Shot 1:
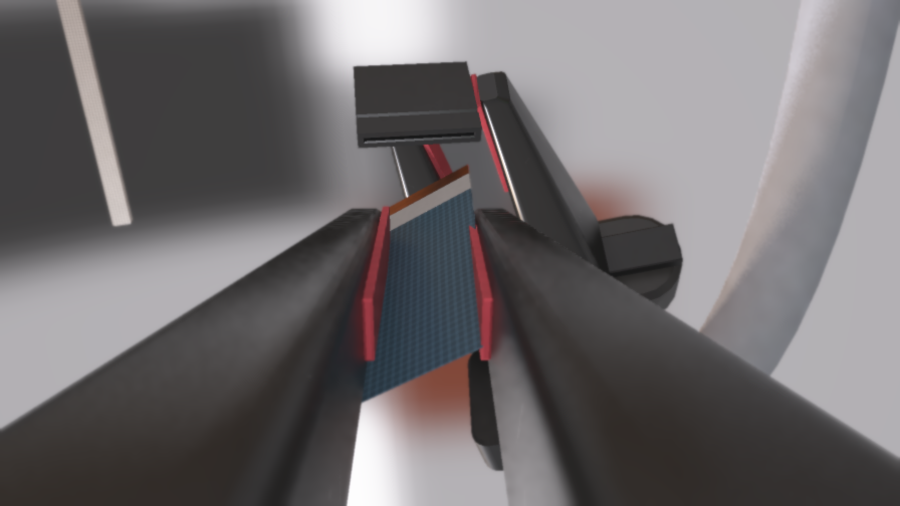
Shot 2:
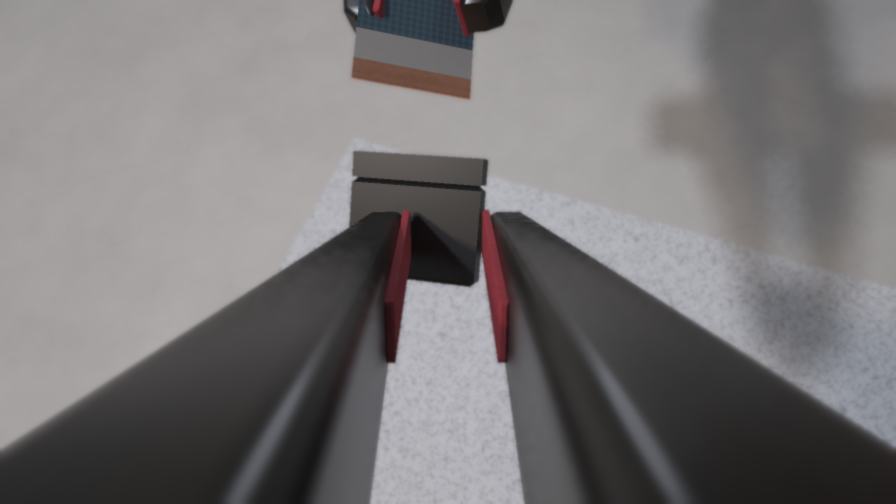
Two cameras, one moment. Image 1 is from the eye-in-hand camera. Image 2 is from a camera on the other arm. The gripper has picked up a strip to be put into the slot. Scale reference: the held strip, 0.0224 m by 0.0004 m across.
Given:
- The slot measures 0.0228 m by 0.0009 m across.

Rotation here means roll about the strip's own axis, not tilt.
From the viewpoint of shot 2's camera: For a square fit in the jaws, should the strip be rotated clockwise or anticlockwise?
anticlockwise
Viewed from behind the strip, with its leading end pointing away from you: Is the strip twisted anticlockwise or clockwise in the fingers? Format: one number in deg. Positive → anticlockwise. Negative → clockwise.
31.5
